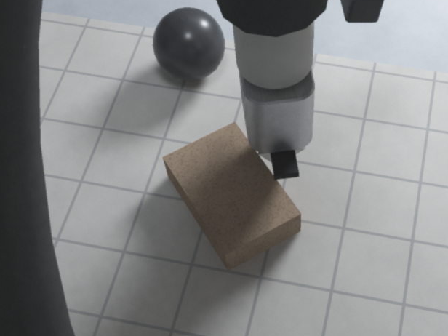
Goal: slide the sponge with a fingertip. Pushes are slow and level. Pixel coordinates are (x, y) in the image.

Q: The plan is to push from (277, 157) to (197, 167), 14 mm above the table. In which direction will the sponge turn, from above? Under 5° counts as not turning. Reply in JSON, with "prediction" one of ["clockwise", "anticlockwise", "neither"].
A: {"prediction": "anticlockwise"}

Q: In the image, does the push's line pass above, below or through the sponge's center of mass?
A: Above it

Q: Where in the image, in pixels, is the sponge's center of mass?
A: (231, 194)
